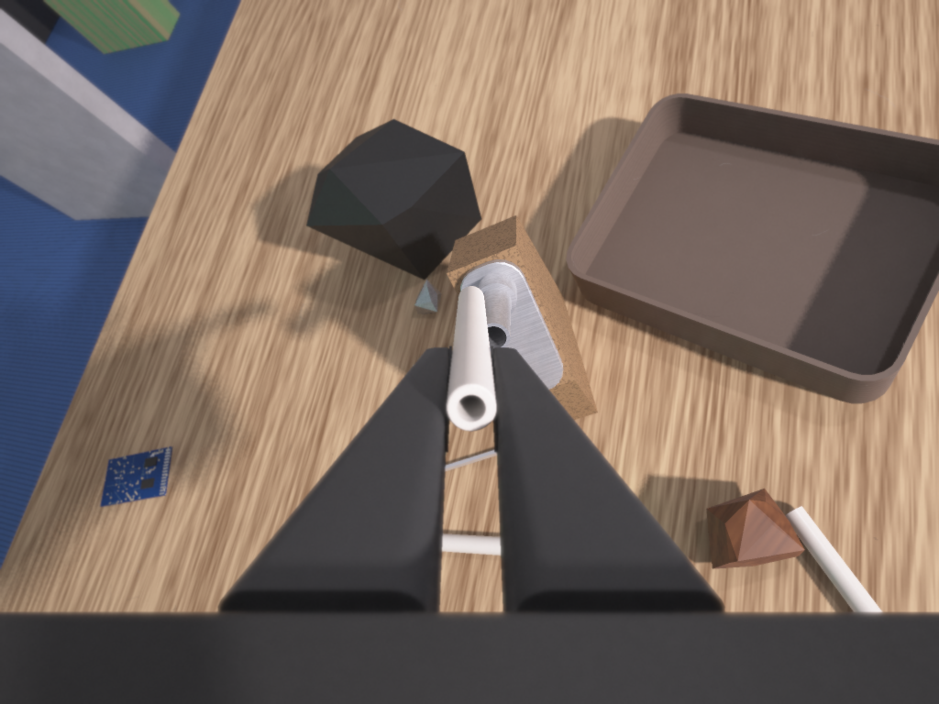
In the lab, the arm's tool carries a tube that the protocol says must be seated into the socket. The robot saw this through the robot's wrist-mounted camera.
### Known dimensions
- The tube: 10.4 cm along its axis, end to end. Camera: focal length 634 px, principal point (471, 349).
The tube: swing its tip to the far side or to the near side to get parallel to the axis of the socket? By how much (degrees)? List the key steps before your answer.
If it were straight, the tube would be seen about 26° from end-on
It's seen about 10° from end-on
Its tail end leans 26 - 10 = 16° to the near side, so its tip points to the far side
=> 16° to the near side
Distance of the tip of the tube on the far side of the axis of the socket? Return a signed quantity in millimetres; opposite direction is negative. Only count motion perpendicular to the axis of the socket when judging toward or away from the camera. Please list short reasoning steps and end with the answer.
Tip at (471, 298), socket at (493, 337)
Gap along the axis ≈ 1.3 mm
Pushed straight in, it lands at (471, 297)
Its miss has a component of 37.9 px to the near side
Scale that way ≈ 2.68 px/mm
Offset = 37.9 / 2.68 = 14.1 mm
=> -14.1
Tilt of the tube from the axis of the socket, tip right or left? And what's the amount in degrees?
2° left
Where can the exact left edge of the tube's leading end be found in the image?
(458, 297)
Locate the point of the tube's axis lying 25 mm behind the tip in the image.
(471, 314)
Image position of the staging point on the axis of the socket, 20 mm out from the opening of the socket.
(491, 368)
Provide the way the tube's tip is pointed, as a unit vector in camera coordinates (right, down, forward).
[0.00, -0.25, 0.97]
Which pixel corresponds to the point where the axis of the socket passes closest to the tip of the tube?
(493, 339)
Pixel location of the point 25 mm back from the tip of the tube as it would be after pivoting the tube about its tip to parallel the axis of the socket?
(465, 335)
